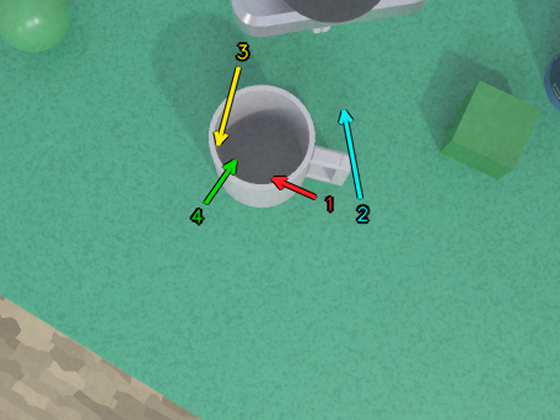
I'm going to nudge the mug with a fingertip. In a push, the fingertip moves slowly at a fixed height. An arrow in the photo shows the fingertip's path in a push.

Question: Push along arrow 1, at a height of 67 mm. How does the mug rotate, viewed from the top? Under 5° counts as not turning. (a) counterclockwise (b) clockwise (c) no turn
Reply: b
